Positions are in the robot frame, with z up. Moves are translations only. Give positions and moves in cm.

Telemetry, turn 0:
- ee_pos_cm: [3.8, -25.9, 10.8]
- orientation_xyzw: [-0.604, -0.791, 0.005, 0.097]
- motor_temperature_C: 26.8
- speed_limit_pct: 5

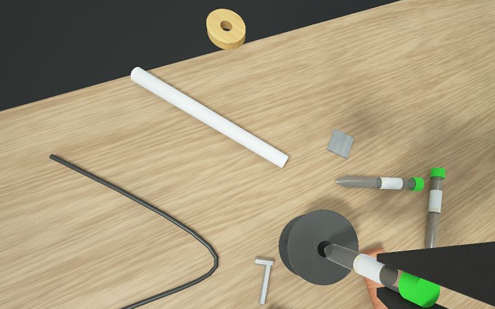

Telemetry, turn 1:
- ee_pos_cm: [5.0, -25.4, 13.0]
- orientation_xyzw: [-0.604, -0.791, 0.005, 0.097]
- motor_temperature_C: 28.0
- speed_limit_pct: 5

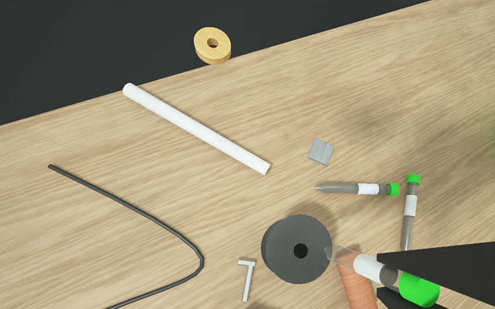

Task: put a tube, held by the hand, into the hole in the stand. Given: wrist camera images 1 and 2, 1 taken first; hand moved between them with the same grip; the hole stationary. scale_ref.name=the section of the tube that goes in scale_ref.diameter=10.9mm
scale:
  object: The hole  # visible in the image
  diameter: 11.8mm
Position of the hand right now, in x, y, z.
[5.0, -25.4, 13.0]
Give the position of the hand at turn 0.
[3.8, -25.9, 10.8]
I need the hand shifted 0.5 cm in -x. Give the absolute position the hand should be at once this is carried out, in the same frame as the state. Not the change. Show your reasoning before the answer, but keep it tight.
Now at [5.0, -25.4, 13.0]
Move by [-0.5, 0.0, 0.0]
x: 5.0 - 0.5 = 4.5
y: -25.4 + 0.0 = -25.4
z: 13.0 + 0.0 = 13.0
So: [4.5, -25.4, 13.0]
